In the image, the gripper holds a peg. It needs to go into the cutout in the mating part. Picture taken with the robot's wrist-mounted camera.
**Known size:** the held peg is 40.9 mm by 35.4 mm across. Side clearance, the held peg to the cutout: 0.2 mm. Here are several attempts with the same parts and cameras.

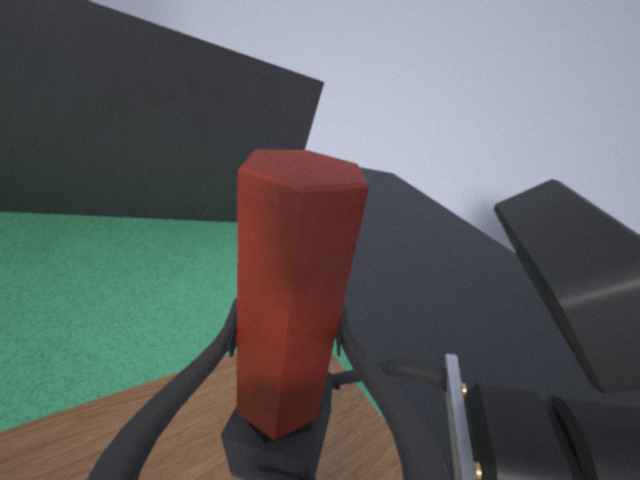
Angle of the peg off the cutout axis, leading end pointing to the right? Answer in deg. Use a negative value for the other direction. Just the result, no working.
-7

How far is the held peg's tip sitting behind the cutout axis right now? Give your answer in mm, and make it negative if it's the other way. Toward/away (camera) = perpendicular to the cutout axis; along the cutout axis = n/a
-4.5

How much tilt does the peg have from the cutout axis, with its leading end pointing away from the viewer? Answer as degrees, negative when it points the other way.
+3

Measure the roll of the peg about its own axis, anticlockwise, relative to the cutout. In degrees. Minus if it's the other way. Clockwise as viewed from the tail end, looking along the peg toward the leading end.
+16

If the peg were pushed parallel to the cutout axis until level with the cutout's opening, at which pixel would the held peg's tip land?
[280, 410]

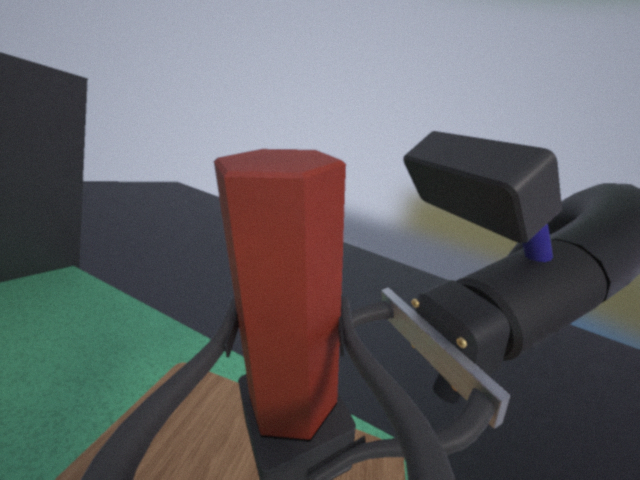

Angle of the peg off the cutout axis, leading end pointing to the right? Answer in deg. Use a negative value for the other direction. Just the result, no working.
0

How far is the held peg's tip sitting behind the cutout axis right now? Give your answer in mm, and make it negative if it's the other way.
0.0

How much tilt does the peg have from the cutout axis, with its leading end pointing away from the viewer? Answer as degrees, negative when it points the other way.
0

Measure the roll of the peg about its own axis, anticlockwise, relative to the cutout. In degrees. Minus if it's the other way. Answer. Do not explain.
0

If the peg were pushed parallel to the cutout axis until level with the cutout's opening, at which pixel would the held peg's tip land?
[292, 400]

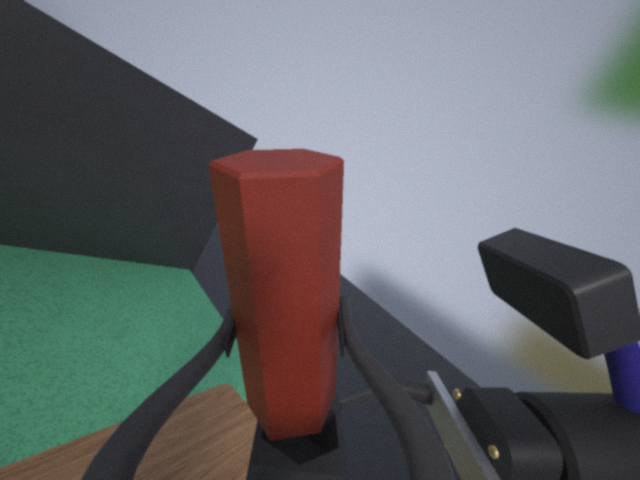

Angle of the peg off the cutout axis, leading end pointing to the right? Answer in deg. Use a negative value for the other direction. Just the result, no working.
+10

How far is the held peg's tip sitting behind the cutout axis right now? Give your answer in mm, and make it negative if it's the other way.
-3.3

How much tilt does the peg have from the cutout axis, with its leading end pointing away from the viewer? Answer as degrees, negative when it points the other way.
+13

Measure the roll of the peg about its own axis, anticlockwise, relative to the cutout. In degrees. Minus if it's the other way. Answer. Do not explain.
-22

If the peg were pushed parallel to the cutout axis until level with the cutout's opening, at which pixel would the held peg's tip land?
[286, 426]
